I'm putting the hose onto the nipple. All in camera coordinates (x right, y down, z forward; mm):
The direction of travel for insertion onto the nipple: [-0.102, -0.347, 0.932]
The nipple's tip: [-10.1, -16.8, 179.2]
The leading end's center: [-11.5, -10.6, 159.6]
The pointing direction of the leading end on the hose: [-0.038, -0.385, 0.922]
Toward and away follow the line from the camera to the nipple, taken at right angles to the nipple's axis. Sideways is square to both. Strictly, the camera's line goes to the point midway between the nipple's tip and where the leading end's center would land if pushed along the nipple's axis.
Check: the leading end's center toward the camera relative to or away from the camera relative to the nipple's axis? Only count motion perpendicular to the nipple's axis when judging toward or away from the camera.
Toward

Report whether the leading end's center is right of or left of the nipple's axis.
Left

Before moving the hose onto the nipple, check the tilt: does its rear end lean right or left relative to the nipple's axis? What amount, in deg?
Left, 4 deg

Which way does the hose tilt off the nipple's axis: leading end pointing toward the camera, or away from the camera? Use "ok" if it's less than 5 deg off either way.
ok
